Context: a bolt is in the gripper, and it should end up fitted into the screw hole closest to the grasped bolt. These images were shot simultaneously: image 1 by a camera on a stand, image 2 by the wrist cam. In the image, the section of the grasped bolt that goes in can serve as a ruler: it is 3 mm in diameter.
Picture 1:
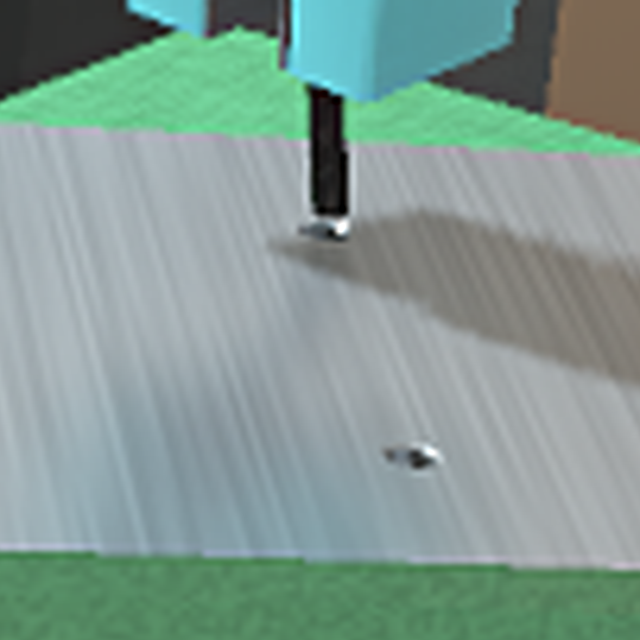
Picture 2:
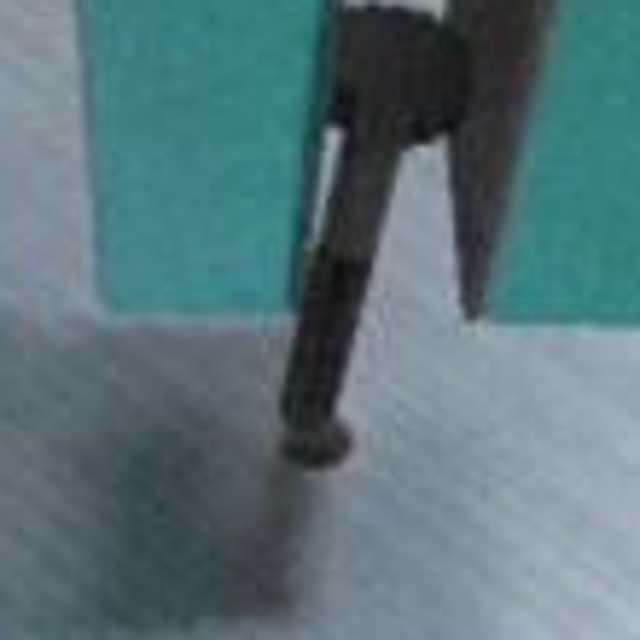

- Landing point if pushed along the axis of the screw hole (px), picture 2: (301, 431)
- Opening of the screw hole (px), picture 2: (315, 437)
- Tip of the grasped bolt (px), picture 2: (305, 411)
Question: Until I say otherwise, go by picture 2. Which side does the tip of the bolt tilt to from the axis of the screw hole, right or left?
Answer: Left
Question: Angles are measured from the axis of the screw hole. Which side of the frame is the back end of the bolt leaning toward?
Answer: Right
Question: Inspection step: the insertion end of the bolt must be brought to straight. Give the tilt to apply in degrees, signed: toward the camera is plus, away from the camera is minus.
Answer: -10°
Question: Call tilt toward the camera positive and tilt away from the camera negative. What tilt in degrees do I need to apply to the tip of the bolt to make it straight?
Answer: -10°
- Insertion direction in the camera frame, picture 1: [-0.14, 0.96, 0.24]
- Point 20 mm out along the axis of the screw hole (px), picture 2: (370, 183)
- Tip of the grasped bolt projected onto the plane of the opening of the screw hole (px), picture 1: (328, 234)
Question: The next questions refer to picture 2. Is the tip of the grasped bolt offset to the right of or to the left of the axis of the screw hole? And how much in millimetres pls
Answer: 0.7 mm left
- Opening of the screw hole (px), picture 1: (324, 230)
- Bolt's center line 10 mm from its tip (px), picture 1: (325, 90)
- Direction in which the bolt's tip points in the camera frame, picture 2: [-0.10, 0.62, 0.78]
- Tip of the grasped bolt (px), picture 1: (331, 211)
